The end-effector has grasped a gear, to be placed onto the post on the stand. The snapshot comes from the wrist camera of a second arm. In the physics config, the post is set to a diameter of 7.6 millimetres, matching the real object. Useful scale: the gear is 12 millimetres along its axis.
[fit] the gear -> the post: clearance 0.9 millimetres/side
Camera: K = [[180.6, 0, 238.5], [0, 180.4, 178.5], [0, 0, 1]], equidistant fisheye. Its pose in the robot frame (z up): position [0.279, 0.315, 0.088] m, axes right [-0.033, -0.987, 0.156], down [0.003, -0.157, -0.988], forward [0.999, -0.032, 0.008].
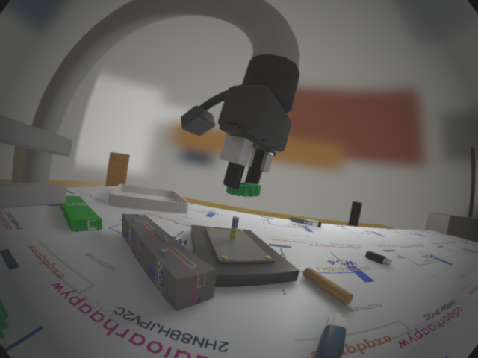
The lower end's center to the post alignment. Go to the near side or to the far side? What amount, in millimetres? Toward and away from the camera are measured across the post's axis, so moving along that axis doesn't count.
Unclear from this view: probably between 18.0 mm to the near side and 7.0 mm to the far side. A closer look or another angle would help.
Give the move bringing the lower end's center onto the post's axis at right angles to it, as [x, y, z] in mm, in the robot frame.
[-9.8, 4.5, 0.0]
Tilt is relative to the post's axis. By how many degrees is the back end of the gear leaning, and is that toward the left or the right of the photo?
4°, toward the left.
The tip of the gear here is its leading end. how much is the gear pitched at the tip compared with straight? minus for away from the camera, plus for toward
-5°
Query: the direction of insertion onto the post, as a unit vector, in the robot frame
[0.00, 0.00, -1.00]
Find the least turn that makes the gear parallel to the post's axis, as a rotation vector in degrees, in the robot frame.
[4, 5, 0]
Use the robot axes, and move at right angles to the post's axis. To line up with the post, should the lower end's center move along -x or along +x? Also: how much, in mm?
Can't tell exactly from this view: somewhere between 15.0 mm -x and 9.0 mm +x. I'd look again from closer, or from another side.
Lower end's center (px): x=243, y=193
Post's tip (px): x=236, y=217
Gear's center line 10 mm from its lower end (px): x=243, y=185
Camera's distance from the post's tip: 21.6 cm
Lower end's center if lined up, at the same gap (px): x=239, y=193
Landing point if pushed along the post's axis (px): x=239, y=216
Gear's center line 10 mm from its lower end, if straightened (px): x=244, y=185
